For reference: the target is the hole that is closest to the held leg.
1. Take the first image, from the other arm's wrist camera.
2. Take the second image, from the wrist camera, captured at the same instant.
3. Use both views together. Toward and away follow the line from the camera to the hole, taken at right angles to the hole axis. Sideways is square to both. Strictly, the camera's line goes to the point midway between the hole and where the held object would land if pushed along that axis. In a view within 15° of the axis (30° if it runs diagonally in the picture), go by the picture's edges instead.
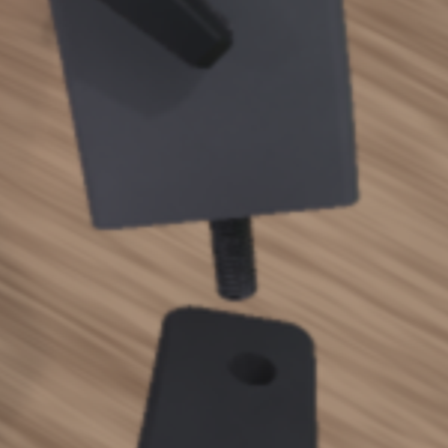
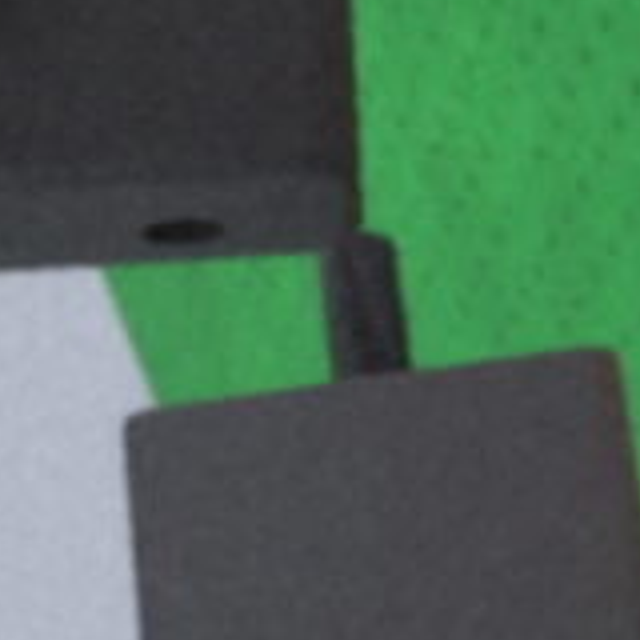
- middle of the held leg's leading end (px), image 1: [237, 291]
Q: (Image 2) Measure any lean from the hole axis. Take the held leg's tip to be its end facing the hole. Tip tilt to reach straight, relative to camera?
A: 16° toward the camera.
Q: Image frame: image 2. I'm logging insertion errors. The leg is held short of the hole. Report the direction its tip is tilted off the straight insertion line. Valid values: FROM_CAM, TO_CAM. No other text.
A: FROM_CAM
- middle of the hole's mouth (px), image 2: [185, 232]
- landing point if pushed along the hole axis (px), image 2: [354, 208]
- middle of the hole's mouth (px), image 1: [252, 368]
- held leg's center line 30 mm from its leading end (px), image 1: [213, 88]
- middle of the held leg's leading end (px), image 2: [356, 250]
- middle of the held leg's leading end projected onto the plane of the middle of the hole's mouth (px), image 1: [233, 309]
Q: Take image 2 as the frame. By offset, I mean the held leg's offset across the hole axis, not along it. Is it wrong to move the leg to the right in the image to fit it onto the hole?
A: Yes
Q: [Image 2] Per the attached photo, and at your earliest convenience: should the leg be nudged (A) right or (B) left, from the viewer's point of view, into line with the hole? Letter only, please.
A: B
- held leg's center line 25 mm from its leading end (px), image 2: [395, 562]
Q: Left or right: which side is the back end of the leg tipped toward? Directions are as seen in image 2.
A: Right
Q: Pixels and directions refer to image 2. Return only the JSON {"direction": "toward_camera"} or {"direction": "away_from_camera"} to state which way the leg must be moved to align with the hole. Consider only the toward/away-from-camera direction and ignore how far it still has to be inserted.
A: {"direction": "away_from_camera"}
